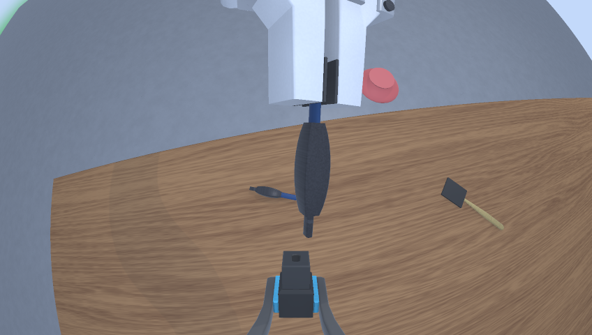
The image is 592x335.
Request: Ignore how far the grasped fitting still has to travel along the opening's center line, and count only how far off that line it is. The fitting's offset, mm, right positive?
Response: 4.1 mm
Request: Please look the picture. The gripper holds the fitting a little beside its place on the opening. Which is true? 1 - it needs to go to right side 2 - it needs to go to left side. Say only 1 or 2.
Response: 2
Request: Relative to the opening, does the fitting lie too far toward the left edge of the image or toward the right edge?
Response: It lies too far toward the right edge.
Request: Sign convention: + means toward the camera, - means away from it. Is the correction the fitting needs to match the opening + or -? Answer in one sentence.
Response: The correction is +.
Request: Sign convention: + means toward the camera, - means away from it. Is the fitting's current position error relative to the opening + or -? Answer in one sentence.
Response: The error is -.
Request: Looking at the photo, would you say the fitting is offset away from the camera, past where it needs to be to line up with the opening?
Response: Yes
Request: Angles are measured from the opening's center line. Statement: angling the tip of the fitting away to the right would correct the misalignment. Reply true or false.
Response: true
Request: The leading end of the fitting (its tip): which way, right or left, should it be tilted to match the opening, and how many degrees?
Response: Right, 3°
